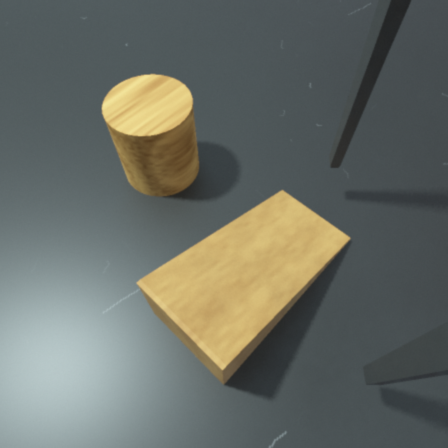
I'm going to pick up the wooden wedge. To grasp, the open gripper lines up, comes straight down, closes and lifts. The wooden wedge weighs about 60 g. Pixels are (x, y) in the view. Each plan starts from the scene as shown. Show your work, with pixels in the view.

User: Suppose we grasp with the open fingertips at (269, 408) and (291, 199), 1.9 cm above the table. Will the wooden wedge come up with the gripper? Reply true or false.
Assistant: Way in: clear.
The fingers overlap it by 0.9 cm from their tips.
They meet a corner or a slope.
That's too steep for friction to hold.
Answer: false

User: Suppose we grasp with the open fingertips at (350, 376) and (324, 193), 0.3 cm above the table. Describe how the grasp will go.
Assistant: Way in: clear.
The fingers overlap it by 0.7 cm from their tips.
They meet a corner or a slope.
That's too steep for friction to hold.
Answer: It slips out of the fingers as they lift.
